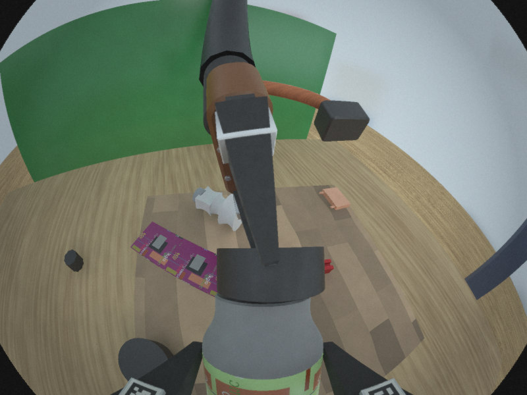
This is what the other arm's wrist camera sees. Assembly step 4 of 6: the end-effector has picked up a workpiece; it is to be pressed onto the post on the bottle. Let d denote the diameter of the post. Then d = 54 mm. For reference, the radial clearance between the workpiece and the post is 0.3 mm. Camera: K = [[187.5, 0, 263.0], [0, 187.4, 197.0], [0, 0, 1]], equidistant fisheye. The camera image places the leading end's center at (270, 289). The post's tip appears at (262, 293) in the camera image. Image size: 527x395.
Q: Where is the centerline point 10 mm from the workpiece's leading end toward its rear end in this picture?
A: (270, 271)
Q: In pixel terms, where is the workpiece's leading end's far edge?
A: (269, 281)
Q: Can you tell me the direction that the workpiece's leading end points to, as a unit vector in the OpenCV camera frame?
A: [0.01, 0.96, -0.30]
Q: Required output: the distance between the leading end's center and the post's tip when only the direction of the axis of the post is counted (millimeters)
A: 3.6 mm
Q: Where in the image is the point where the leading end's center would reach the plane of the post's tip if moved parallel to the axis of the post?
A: (270, 295)
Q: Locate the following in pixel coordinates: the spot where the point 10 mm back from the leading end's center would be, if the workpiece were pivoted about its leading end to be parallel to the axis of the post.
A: (270, 271)
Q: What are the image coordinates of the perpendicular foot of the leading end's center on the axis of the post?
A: (262, 288)
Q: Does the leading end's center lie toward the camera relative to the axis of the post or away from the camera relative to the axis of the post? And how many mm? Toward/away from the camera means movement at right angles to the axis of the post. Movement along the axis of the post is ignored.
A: Hard to tell from this view: probably between 12.0 mm toward and 3.0 mm away. A closer look or another angle would help.
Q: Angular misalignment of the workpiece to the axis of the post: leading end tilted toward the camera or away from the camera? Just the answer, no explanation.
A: Away
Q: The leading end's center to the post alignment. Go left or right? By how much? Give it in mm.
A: Left, 4.5 mm
